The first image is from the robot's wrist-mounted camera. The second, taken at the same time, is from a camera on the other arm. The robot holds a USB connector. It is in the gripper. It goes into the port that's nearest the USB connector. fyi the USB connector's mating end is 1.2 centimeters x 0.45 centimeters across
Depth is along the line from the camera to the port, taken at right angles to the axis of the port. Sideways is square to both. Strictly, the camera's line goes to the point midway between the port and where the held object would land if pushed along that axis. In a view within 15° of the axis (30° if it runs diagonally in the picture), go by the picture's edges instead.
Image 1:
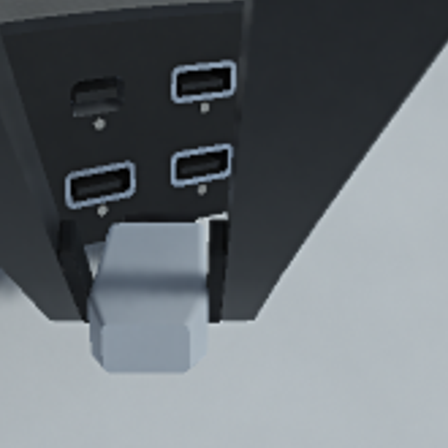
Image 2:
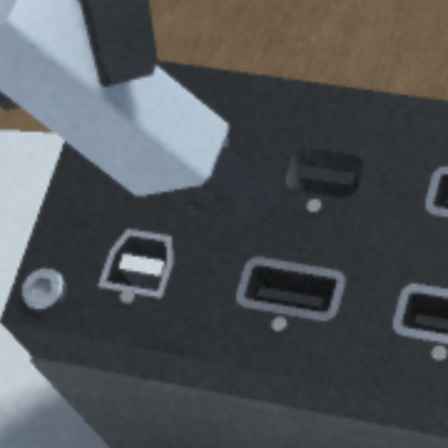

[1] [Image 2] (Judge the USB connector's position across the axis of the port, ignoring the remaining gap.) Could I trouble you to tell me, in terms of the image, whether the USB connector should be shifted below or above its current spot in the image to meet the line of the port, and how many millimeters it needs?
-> Below, 0.7 mm
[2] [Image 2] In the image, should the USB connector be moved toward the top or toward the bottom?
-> Bottom
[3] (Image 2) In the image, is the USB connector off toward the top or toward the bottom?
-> Top
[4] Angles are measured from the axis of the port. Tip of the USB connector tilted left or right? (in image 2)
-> Right
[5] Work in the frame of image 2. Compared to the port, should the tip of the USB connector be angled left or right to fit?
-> Left.
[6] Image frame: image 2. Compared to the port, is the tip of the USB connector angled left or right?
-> Right.
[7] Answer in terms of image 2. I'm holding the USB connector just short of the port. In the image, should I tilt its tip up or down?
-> Up
